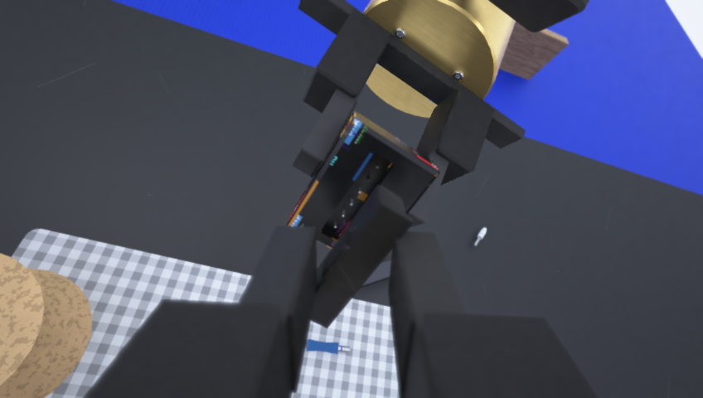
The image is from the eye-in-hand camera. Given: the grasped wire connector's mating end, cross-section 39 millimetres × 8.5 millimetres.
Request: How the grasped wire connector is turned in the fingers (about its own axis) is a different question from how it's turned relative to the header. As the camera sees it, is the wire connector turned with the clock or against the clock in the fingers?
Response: with

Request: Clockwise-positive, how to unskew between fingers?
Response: -30°
